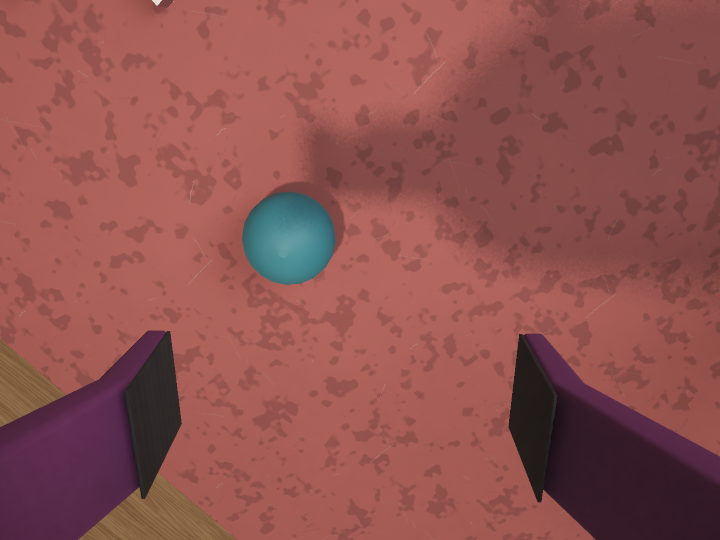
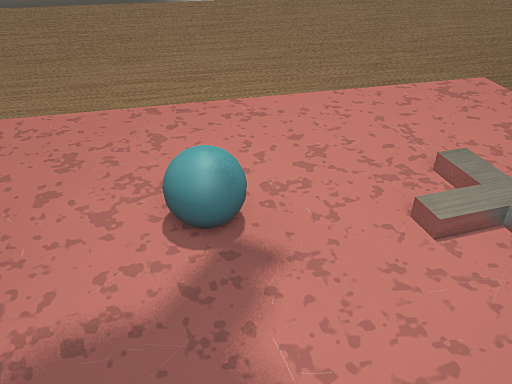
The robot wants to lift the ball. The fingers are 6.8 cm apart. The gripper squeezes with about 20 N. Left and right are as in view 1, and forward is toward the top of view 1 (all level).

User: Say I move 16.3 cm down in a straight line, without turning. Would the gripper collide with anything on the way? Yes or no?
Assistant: Yes
